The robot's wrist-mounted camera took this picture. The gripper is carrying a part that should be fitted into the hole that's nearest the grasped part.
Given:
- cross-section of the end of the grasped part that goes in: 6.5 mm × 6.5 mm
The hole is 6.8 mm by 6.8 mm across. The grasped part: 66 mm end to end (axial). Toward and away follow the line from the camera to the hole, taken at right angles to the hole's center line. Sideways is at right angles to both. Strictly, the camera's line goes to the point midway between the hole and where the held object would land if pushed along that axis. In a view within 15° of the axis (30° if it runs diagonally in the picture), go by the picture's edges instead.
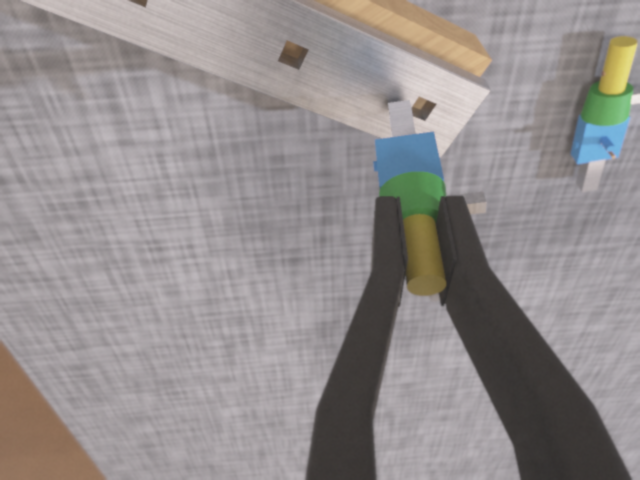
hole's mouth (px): (422, 108)
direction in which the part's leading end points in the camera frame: [0.00, -0.76, 0.65]
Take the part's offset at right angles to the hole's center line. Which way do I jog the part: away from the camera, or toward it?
away
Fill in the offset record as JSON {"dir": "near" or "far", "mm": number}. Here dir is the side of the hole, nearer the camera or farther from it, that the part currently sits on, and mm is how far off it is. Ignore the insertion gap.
{"dir": "near", "mm": 5.0}
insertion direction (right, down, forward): [-0.08, -0.70, 0.71]
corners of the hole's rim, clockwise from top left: (418, 96), (437, 103), (425, 121), (407, 114)
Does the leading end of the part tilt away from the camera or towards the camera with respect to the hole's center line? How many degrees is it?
towards, 2°
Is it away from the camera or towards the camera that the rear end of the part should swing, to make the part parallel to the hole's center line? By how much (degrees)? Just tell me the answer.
towards, 2°
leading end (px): (399, 110)
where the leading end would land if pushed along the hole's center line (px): (397, 104)
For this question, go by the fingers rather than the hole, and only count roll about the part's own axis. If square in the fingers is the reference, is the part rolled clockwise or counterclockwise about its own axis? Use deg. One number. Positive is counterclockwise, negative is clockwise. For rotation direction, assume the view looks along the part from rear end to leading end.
9
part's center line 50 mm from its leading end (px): (418, 233)
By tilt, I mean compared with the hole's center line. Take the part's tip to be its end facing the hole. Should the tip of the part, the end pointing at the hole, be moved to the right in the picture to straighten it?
No
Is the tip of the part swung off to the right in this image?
Yes.
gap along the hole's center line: 3.3 mm
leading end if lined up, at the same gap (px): (424, 114)
